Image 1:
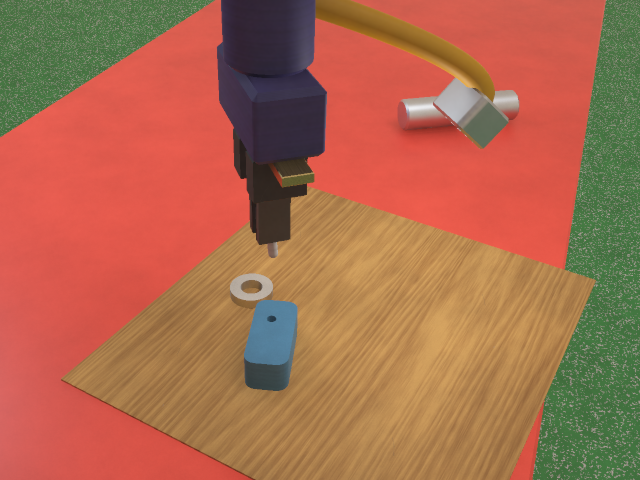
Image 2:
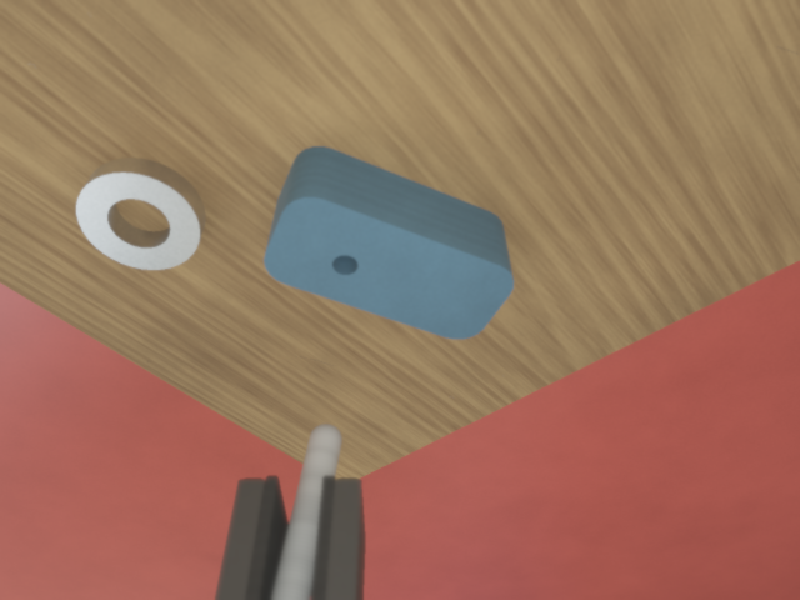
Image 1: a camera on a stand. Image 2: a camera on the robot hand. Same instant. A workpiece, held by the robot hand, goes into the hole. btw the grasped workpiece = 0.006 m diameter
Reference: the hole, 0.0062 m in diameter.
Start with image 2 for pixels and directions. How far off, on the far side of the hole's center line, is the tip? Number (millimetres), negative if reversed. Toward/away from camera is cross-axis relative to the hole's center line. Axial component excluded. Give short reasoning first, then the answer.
Image 2: tip at (328, 426), hole at (345, 265)
Image 1: tip at (273, 257), hole at (271, 318)
Let g be the gap along the axis, d the offset away from image 2's camera, and s the offset to the right in image 2
s ≈ -0.3 mm
In image 2 it looks 30.6 mm out along the axis: 0.64 g + 0.77 d = 30.6
In image 1 it looks 37.5 mm out along the axis: 0.75 g - 0.11 d - 0.65 s = 37.5
Solving: g = 49.5 mm, d = -1.4 mm
Answer: -1.4
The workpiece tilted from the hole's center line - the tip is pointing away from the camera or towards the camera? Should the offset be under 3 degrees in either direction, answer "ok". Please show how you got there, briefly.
If it were straight, the workpiece would be seen about 53° from end-on
It's seen about 58° from end-on
Its back end leans 58 - 53 = 5° away from the camera, so its tip points towards the camera
Answer: towards
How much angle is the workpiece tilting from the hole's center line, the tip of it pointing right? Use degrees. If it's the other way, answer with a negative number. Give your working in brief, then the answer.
Tip at (328, 426)
30 mm back along its center line: (293, 586)
If it were straight, that would be at (313, 583)
The difference has a component of 20.2 px left
At about 6.4 px/mm, that's 20.2 / 6.4 = 3.2 mm
Its back end leans asin(3.2 / 30) = 6° that way, so its tip points right
Answer: 6
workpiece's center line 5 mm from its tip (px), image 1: (272, 250)
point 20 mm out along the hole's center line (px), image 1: (271, 295)
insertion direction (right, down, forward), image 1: [-0.03, 0.82, 0.58]
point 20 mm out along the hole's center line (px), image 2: (339, 323)
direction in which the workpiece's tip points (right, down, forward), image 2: [0.11, -0.71, 0.69]
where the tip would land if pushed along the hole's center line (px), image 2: (344, 260)
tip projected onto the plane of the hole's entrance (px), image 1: (273, 318)
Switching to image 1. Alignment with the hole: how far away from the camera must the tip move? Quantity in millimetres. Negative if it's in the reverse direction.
-0.5
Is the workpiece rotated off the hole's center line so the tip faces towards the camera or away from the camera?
towards
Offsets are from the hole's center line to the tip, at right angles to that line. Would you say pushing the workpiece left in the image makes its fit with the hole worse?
No
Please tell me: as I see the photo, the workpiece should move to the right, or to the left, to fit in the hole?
To the left
